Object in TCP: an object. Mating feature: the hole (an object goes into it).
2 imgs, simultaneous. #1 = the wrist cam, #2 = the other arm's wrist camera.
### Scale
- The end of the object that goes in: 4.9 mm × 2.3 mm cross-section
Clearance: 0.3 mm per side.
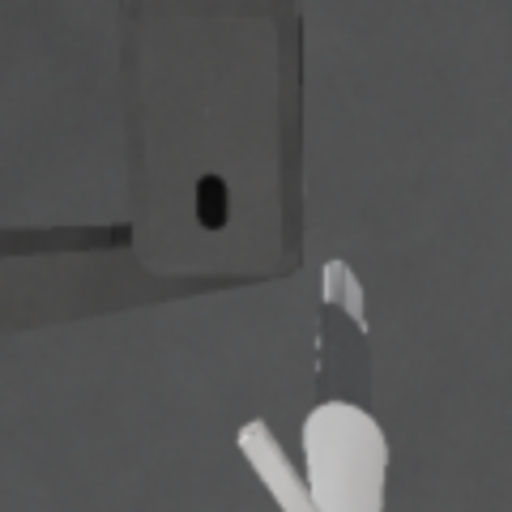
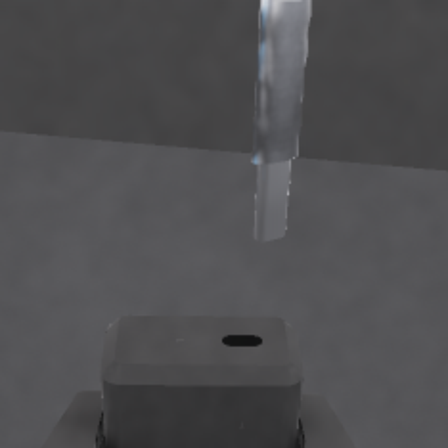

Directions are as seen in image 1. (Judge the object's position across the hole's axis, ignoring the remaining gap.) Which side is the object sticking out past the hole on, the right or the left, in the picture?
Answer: right
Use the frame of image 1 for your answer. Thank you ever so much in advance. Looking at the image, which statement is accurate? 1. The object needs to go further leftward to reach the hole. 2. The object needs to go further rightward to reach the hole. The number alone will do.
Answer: 1
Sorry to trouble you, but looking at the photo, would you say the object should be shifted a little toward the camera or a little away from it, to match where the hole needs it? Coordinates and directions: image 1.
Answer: toward
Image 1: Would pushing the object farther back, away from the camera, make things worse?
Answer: Yes
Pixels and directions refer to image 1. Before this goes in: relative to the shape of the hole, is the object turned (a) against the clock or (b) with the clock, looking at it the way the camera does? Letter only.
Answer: a
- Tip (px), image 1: (343, 282)
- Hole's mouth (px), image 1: (212, 202)
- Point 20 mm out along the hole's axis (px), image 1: (200, 288)
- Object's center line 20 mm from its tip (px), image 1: (344, 381)
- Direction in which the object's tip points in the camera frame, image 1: [-0.01, -0.59, 0.81]
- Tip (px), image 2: (269, 236)
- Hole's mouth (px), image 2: (242, 340)
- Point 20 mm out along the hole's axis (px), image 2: (248, 202)
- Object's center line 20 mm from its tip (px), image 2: (279, 91)
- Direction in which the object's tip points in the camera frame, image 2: [-0.04, 0.77, 0.63]
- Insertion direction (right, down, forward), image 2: [-0.03, 0.77, 0.63]
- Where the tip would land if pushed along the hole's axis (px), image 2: (265, 296)
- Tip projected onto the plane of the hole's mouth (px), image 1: (342, 241)
